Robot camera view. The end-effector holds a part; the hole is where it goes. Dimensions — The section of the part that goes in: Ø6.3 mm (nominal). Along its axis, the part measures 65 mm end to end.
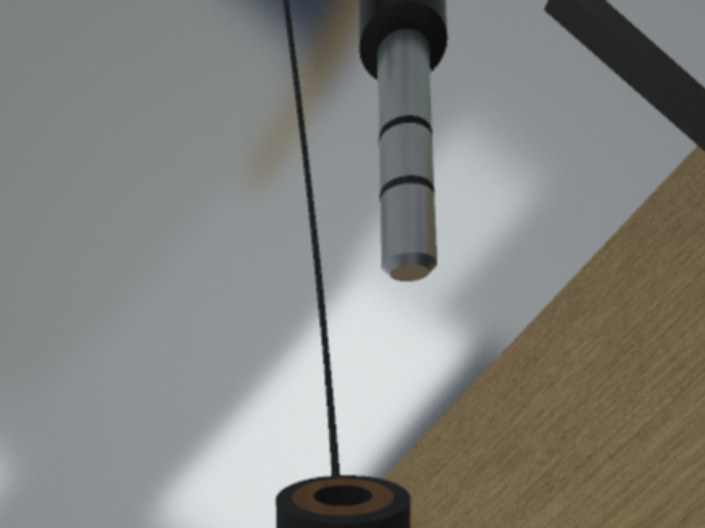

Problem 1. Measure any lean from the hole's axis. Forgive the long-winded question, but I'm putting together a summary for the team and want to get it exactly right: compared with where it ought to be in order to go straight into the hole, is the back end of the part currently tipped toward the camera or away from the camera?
Away
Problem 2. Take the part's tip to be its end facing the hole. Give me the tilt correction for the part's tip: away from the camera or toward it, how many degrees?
Away from the camera, 17°
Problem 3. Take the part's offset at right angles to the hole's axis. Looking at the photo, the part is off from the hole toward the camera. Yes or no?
No
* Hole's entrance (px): (342, 495)
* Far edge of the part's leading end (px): (407, 282)
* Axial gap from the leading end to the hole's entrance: 25 mm
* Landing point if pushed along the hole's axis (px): (407, 492)
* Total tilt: 17°
